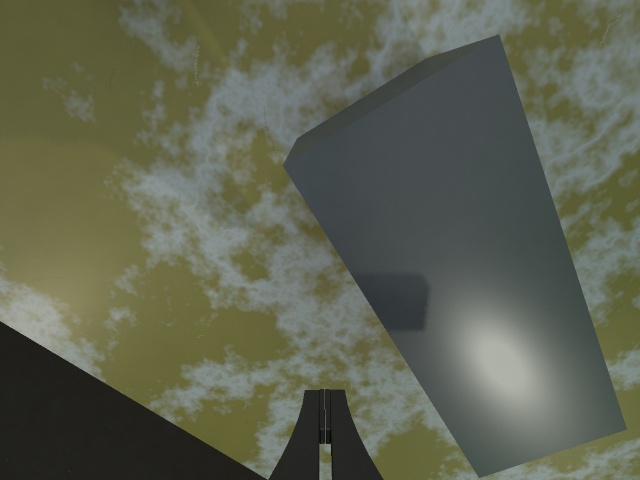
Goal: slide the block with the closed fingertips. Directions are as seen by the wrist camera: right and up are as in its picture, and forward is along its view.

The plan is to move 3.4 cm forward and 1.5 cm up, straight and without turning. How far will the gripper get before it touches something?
All the way

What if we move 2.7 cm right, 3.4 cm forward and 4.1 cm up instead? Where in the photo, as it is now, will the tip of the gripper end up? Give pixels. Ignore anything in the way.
(377, 283)

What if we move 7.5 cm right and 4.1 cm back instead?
(592, 462)

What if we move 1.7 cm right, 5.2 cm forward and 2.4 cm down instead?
(354, 396)

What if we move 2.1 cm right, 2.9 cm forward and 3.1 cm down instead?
(367, 431)

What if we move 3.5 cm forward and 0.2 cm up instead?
(323, 360)

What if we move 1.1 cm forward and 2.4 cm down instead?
(324, 439)

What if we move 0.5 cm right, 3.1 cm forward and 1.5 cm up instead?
(333, 336)
